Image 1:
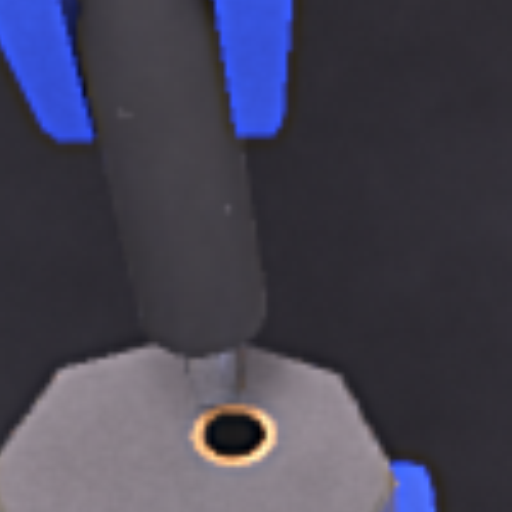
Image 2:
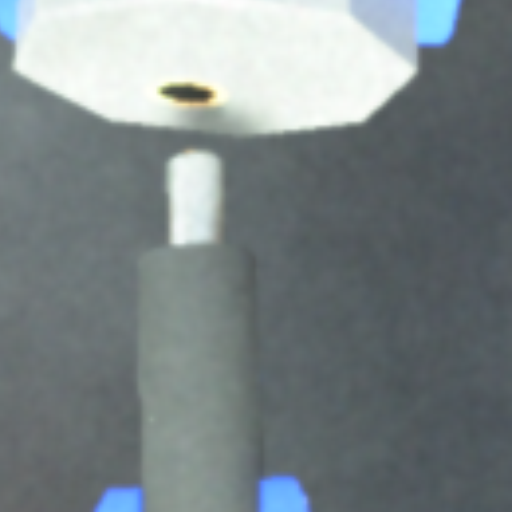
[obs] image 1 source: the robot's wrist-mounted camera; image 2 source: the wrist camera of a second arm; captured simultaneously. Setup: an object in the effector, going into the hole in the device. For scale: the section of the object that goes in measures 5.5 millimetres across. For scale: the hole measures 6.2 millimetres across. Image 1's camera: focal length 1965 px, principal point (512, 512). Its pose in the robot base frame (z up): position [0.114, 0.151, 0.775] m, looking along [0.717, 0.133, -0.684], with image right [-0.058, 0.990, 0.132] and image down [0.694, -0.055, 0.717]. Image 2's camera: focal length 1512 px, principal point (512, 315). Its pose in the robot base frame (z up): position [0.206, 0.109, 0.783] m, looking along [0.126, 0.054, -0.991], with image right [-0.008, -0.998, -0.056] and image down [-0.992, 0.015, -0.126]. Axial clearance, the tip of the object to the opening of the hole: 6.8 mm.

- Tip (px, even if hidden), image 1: (218, 387)
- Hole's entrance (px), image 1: (234, 434)
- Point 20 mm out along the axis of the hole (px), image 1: (225, 285)
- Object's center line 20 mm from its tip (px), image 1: (190, 239)
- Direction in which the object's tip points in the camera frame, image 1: [0.00, 0.59, 0.81]
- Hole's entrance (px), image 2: (186, 92)
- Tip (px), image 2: (195, 156)
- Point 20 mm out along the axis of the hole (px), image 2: (178, 284)
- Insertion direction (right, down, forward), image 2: [0.00, -0.98, 0.20]
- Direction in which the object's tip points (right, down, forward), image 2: [-0.08, -0.96, 0.26]
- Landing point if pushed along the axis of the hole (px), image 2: (198, 92)
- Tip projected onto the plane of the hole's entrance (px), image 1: (221, 436)
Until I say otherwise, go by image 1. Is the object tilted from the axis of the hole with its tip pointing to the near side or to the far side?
Far side
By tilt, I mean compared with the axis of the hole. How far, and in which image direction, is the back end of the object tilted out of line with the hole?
4° to the left
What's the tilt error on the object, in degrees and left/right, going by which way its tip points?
4° right
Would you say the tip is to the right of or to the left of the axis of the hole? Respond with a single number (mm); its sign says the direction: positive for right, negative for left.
-1
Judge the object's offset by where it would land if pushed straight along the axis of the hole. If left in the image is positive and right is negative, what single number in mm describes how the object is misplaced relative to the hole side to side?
+1 mm
